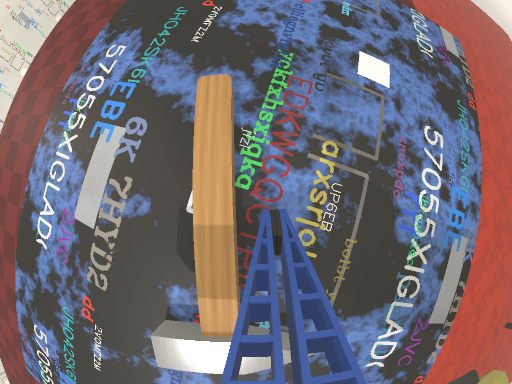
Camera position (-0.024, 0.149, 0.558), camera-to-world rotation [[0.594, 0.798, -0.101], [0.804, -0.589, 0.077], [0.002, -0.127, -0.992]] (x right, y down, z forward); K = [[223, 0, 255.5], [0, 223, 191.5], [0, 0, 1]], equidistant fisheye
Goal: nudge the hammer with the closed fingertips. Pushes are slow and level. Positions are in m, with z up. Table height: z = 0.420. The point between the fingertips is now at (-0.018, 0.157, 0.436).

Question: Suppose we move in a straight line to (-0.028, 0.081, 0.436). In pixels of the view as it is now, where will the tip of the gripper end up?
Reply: (159, 280)

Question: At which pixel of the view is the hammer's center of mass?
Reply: (217, 336)

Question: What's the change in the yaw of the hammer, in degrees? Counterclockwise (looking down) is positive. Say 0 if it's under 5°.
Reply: 53
